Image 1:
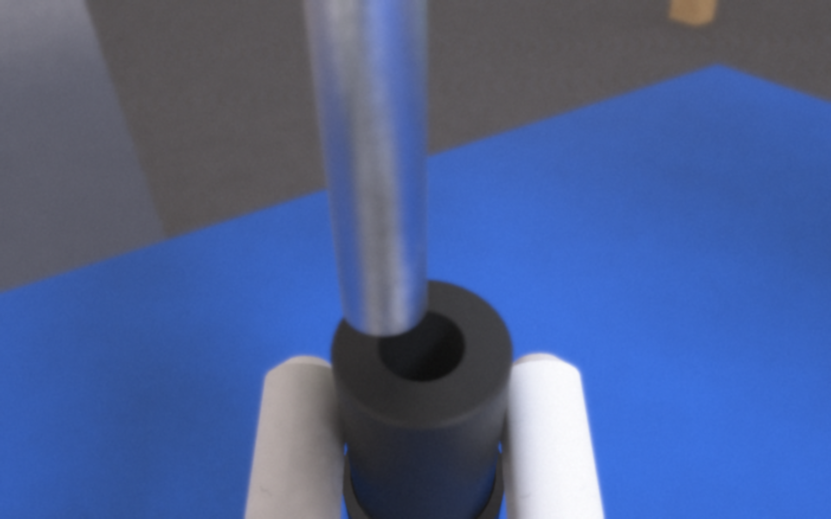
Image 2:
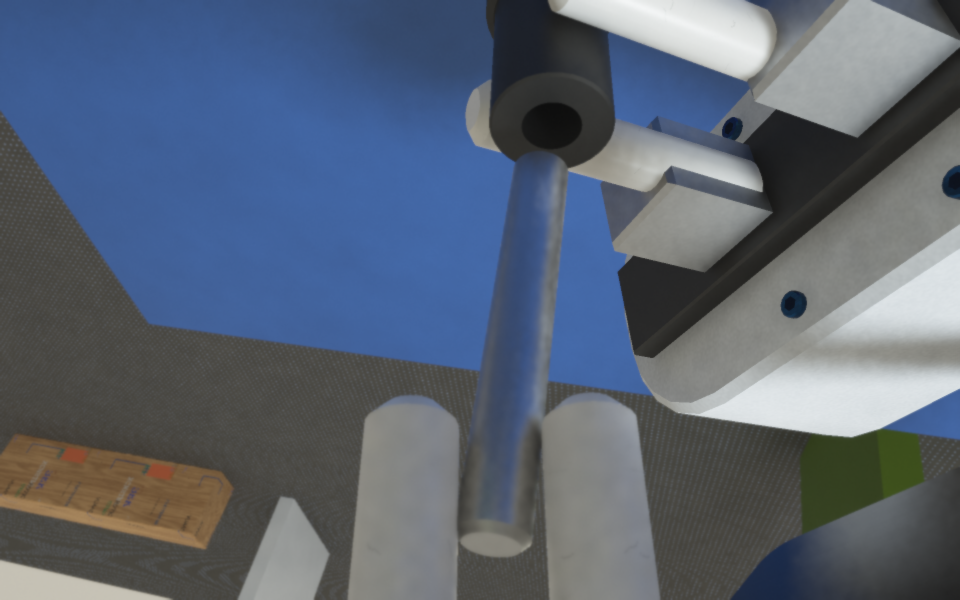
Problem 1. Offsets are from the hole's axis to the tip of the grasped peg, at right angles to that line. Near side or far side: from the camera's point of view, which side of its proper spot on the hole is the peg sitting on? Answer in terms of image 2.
Far side
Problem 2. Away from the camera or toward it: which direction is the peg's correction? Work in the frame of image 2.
Toward the camera.
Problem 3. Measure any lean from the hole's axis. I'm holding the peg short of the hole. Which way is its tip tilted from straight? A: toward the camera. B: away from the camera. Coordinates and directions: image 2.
B
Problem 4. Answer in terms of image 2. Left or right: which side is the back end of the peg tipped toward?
Left
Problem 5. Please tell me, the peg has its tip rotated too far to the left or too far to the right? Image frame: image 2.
Too far to the right.
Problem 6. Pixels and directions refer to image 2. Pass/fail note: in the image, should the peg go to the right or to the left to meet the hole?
To the right
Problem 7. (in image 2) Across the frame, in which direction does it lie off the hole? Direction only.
left
